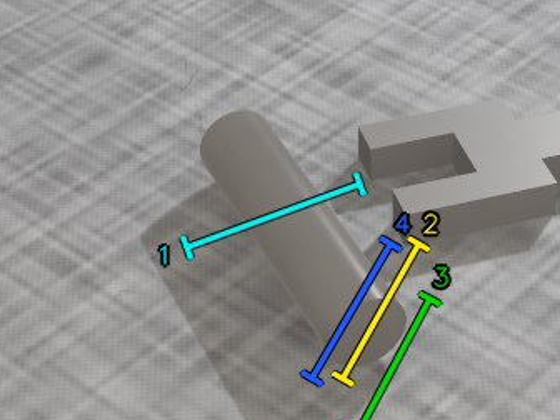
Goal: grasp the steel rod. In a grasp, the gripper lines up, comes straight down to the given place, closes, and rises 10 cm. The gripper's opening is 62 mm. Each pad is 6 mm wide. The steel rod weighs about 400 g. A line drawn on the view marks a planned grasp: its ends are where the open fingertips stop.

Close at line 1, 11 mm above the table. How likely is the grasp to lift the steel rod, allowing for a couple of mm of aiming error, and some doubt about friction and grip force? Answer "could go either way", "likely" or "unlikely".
likely
